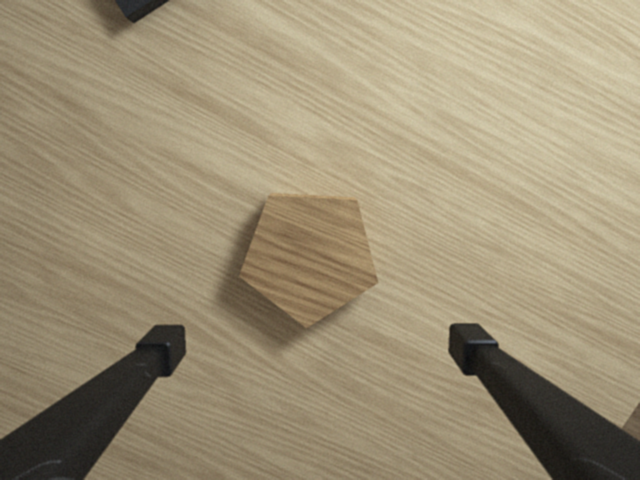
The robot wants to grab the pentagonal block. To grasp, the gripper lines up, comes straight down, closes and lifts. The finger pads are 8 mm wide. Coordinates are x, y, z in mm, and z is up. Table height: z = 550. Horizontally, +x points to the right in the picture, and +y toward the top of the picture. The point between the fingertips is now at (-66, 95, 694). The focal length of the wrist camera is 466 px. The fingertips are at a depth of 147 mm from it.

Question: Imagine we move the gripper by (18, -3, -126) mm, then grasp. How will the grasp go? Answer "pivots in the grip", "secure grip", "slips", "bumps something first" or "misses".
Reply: bumps something first

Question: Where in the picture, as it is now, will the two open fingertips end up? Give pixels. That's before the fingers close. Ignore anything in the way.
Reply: (276, 263) and (418, 262)

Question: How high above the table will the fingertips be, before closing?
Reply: 17 mm

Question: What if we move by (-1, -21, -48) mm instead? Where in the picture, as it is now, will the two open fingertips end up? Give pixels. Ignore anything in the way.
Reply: (217, 343) and (412, 342)

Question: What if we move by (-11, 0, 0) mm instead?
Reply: (150, 340) and (413, 339)
